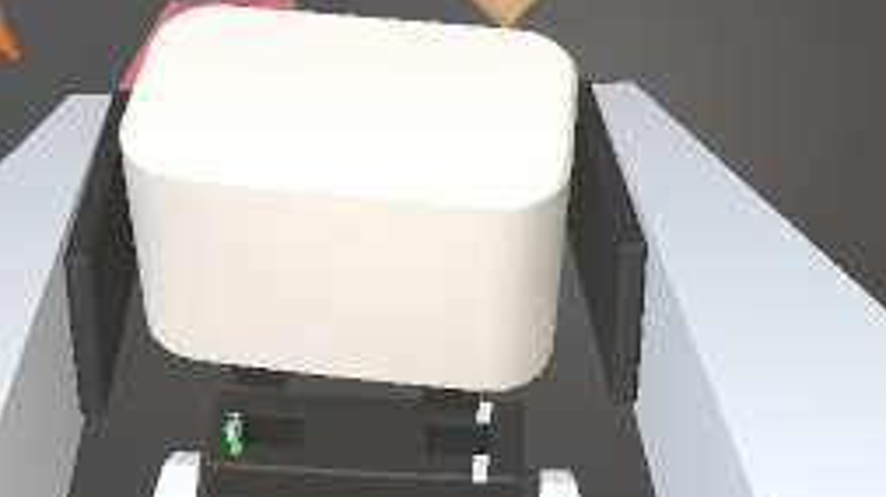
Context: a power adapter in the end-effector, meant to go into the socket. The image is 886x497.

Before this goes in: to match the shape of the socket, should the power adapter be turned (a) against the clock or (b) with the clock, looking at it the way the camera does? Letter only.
a
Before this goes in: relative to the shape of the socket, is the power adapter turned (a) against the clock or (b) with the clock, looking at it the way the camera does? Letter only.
b
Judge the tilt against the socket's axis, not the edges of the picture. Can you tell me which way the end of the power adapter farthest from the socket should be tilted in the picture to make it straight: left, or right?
Left
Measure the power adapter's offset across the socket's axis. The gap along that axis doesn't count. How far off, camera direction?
1 mm too far from the camera.
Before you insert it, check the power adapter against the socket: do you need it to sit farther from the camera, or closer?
Closer
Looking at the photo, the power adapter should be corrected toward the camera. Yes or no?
Yes
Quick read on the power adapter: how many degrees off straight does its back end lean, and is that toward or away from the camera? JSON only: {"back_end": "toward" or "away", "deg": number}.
{"back_end": "toward", "deg": 5.6}
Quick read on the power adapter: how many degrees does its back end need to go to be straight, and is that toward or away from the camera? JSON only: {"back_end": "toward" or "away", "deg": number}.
{"back_end": "away", "deg": 5.6}
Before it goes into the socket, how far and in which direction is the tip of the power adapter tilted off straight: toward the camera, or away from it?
5.6° away from the camera
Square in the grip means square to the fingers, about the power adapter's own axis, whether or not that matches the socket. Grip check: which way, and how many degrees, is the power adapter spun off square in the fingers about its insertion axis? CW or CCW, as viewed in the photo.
CW 9.4°
